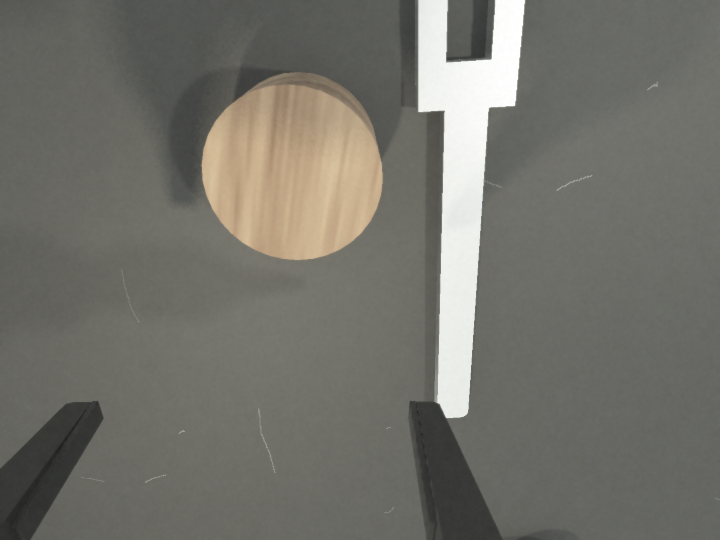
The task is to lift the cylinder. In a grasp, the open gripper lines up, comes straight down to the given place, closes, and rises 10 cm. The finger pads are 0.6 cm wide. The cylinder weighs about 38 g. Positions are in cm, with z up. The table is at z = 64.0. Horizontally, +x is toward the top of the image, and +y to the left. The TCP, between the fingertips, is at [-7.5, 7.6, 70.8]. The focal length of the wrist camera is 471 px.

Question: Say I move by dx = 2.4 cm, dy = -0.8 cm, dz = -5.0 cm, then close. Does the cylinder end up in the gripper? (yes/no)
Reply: no

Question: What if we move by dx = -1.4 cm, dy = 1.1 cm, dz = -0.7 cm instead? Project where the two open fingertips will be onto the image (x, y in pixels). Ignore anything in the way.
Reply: [89, 427] and [367, 427]

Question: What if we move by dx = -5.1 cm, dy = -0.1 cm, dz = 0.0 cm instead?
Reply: [147, 527] and [404, 525]

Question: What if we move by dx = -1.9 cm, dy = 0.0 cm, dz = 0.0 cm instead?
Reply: [119, 458] and [405, 456]

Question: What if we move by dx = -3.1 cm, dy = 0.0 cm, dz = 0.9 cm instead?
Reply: [115, 512] and [406, 510]

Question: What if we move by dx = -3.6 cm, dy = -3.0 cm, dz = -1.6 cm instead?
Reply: [243, 453] and [486, 452]

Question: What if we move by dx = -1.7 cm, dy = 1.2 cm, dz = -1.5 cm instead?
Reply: [101, 413] and [364, 412]
